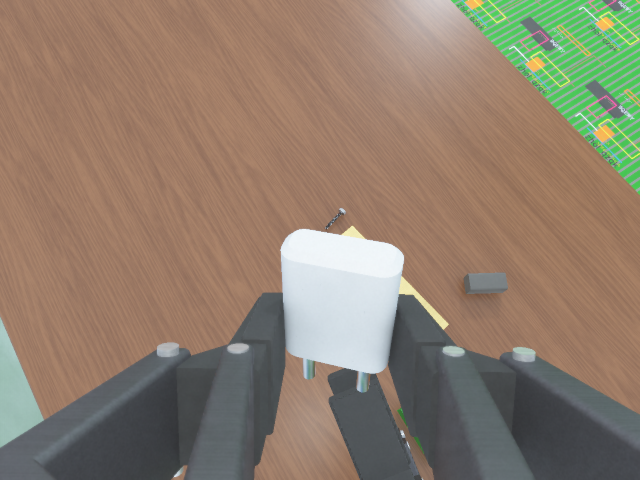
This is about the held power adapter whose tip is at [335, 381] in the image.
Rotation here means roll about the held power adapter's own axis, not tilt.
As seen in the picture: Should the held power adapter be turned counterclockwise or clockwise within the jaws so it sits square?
counterclockwise
